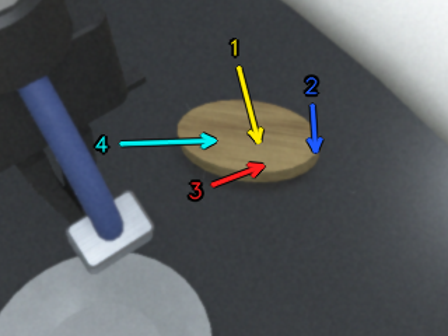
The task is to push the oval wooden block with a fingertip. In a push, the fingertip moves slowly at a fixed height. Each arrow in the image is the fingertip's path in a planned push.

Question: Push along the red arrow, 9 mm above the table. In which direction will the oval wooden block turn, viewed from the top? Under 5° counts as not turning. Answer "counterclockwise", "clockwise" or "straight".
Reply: counterclockwise
